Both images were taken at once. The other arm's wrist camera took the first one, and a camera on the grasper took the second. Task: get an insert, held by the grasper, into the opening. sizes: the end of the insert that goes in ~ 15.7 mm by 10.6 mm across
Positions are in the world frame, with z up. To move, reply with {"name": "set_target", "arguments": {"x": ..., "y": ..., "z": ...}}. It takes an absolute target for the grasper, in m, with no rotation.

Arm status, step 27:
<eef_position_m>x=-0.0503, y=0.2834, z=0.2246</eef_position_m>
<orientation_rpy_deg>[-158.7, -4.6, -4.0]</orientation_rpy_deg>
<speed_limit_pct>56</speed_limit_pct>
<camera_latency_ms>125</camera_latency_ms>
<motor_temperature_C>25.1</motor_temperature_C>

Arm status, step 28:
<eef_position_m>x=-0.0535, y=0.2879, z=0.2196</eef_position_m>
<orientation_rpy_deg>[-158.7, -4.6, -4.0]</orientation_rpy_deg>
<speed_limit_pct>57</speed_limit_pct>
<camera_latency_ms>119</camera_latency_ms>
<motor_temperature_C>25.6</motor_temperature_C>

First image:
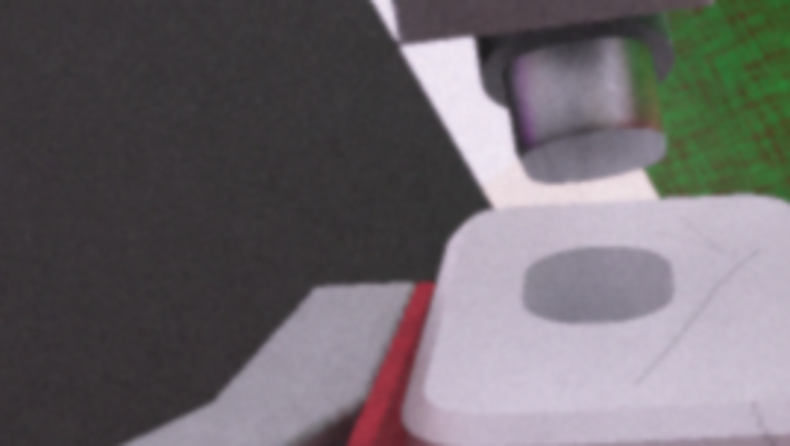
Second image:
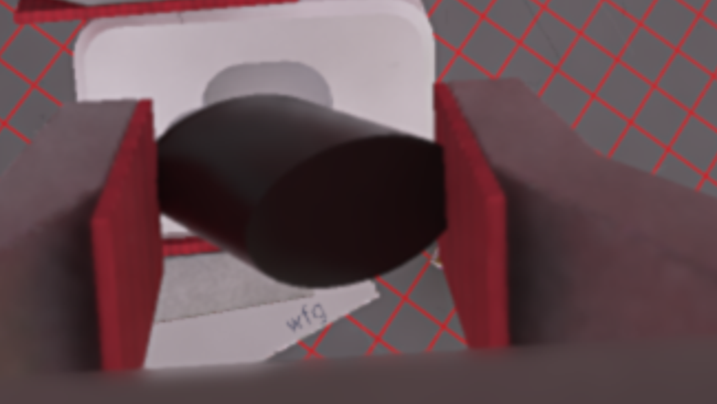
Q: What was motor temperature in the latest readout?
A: 25.6 C
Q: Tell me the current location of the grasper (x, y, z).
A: x=-0.0535, y=0.2879, z=0.2196
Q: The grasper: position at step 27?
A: x=-0.0503, y=0.2834, z=0.2246
